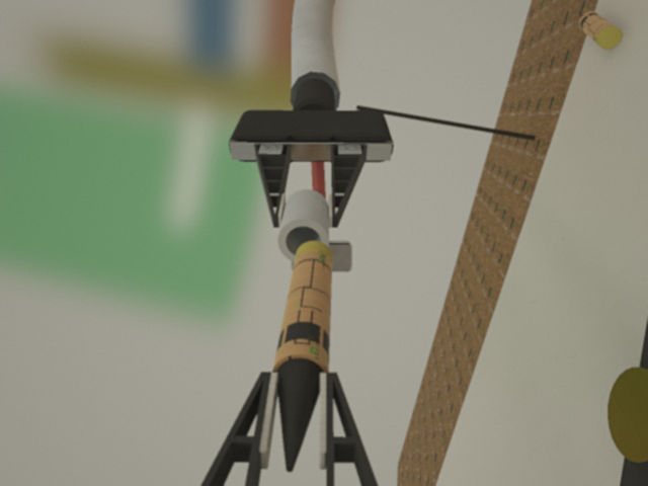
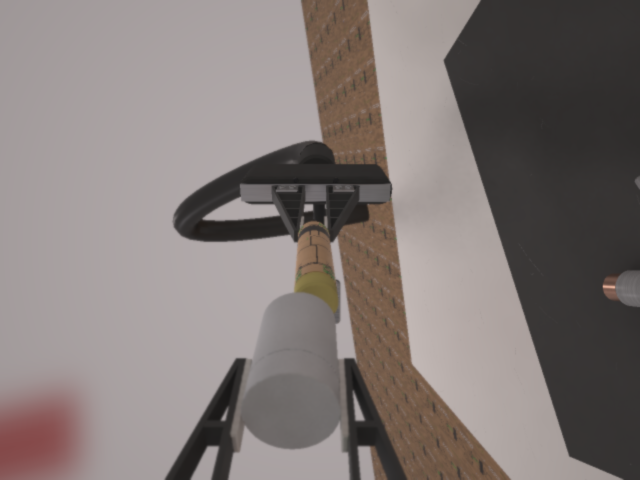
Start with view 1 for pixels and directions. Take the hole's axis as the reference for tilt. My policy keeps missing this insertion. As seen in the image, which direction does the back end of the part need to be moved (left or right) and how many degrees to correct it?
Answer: Right, 2 degrees

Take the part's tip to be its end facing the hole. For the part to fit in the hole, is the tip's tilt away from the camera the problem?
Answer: Yes

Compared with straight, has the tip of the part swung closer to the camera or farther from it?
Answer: farther

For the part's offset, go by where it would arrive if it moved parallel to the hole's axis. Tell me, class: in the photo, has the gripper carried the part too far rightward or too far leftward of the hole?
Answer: It has carried it too far rightward.

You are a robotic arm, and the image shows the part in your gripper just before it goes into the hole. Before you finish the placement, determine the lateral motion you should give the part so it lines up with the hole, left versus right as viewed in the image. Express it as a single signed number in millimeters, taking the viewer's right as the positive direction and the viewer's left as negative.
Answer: -6.3 mm
